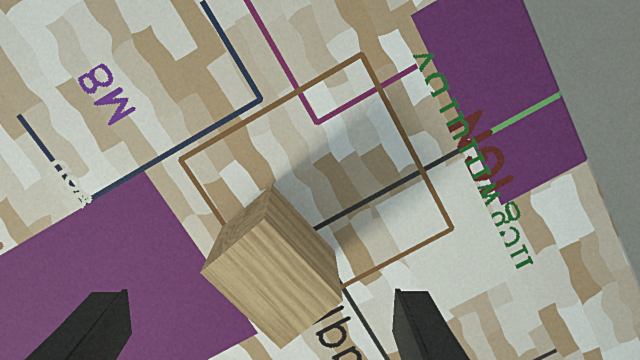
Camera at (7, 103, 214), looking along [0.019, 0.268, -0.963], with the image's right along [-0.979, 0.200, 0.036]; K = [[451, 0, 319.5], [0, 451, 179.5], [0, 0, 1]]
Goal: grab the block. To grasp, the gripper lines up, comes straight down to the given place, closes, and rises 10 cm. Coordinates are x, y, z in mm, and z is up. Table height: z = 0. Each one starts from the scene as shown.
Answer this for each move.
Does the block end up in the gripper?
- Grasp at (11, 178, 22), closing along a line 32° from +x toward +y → No.
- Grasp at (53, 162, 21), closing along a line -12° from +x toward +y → No.
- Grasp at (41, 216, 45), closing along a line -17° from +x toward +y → No.
